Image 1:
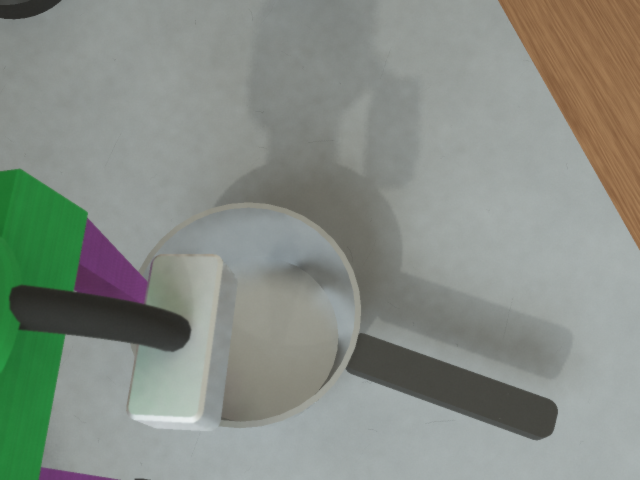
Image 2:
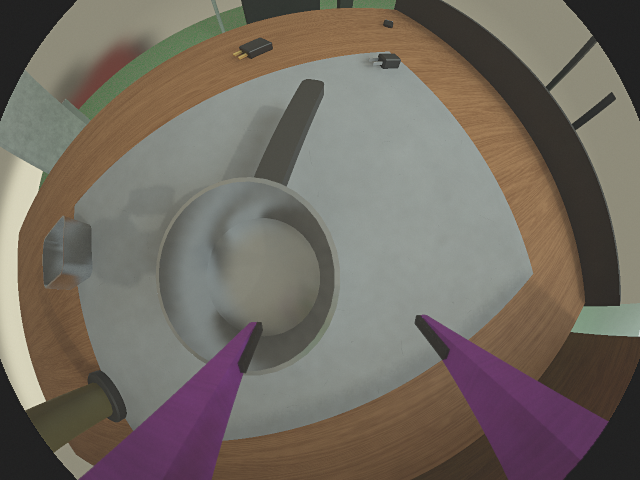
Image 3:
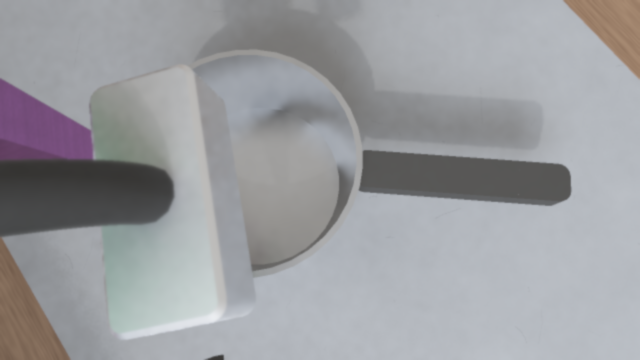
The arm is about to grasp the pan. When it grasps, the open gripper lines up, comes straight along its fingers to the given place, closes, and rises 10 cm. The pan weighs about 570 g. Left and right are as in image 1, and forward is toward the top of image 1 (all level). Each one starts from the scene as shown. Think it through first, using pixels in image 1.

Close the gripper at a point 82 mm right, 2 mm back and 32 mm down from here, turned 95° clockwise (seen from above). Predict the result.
Open fingertips: (276, 414) and (405, 432)
Their height above the table: 69 mm
Way in: clear.
Between the pads: nothing. They close 1 mm short of it.
Answer: The fingers miss it, and close on air.

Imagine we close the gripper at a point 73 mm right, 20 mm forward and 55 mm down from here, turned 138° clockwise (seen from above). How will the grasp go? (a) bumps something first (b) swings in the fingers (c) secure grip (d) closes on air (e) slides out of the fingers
Open fingertips: (287, 343) and (364, 438)
Their height above the table: 46 mm
Way in: clear.
The fingers overlap it by 23 mm from their tips.
Width at the pads: 5 mm
Once gripped, the pads press on it about 15° from head-on.
Weight: about 570 g
Center of mass: (261, 330)
That's more twist than the pads can resist.
Answer: b
